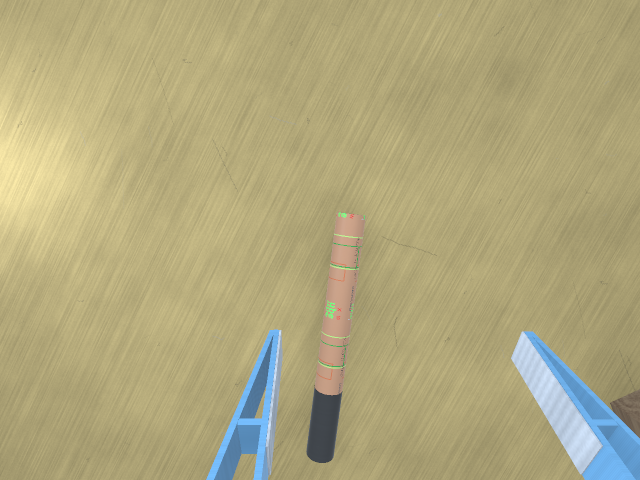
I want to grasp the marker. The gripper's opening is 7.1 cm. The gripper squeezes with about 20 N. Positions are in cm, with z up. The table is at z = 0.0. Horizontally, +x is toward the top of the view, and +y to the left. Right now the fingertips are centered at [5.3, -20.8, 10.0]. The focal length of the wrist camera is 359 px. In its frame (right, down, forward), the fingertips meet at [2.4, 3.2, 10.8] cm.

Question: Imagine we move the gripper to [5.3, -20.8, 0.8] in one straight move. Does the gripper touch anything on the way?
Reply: No.
